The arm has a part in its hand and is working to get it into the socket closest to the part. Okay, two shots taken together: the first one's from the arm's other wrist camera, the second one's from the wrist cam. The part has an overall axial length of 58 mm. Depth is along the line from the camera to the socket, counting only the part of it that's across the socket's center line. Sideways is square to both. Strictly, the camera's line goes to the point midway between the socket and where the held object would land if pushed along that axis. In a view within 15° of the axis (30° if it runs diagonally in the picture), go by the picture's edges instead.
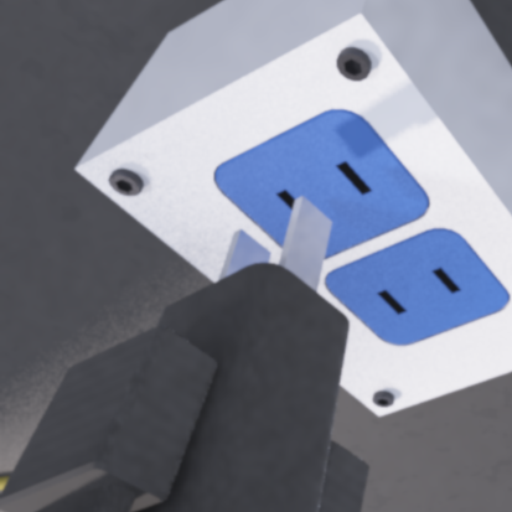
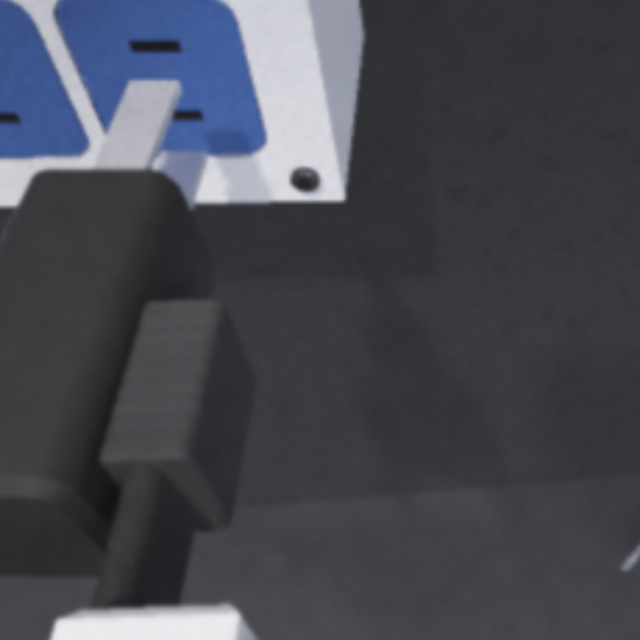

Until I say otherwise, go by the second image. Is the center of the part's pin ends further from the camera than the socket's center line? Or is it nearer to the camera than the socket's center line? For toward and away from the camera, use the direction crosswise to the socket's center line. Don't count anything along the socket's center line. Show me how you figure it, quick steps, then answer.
The second image: tip at x=171, y=119, socket at x=167, y=82
The first image: tip at x=283, y=225, socket at x=324, y=192
Let g be the gap along the axis, d the offset away from the second image's camera, and s the offset to the right in the second image
s ≈ 2.0 mm
In the second image it looks 4.6 mm out along the axis: 0.68 g + 0.74 d - 0.01 s = 4.6
In the first image it looks 7.0 mm out along the axis: 0.66 g - 0.33 d - 0.68 s = 7.0
Solving: g = 10.8 mm, d = -3.7 mm
=> Nearer
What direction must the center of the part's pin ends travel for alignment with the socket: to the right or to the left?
Left
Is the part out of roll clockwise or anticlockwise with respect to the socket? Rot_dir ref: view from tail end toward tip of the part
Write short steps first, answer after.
Across its tip, its midline runs from x=148, y=119 to x=195, y=119
Matched to the socket, that would run from x=148, y=119 to x=195, y=120
So it's rolled about 2° anticlockwise
=> Anticlockwise
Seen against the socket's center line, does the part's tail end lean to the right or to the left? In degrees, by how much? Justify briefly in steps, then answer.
Tip at x=171, y=119
50 mm back along its center line: x=43, y=464
If it were straight, that would be at x=64, y=459
The difference has a component of 18.7 px to the left
At about 11.0 px/mm, that's 18.7 / 11.0 = 1.7 mm
Its tail end leans asin(1.7 / 50) = 2° that way, so its tip points to the right
=> Left, 2°
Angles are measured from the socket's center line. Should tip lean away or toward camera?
away
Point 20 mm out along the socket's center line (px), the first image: x=297, y=275
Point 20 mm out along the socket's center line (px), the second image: x=134, y=180
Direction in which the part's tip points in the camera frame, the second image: [0.02, -0.77, 0.64]
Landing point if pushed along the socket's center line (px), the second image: x=187, y=69
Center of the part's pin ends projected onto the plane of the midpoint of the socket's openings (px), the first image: x=298, y=182
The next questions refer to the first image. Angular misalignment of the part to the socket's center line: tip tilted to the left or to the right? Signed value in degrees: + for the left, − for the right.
3
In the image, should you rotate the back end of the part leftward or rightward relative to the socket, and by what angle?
Leftward, 3°
